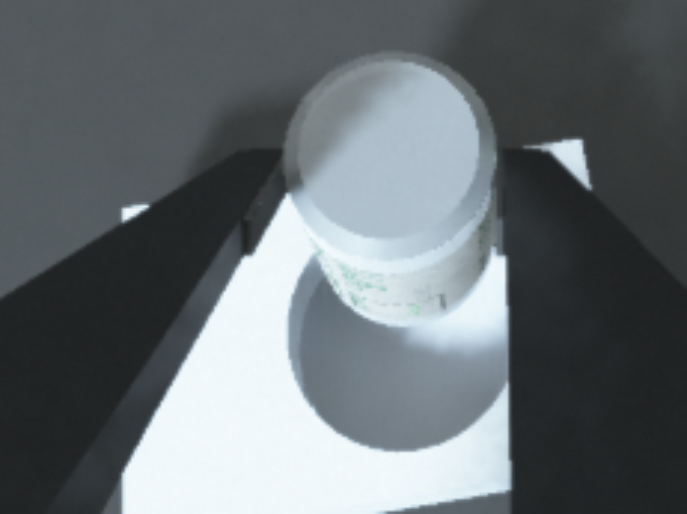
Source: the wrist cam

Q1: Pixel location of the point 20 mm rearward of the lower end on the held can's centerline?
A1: [399, 199]
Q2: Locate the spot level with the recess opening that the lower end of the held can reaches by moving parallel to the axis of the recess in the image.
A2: [408, 240]
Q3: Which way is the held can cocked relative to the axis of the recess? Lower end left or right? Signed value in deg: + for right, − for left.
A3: 0
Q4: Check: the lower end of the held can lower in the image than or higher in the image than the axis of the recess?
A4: higher
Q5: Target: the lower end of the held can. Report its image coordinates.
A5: [408, 237]
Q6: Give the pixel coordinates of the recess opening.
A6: [403, 322]
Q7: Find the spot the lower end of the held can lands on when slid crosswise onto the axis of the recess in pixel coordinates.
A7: [403, 319]
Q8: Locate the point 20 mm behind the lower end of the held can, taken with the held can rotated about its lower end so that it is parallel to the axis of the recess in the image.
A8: [399, 198]
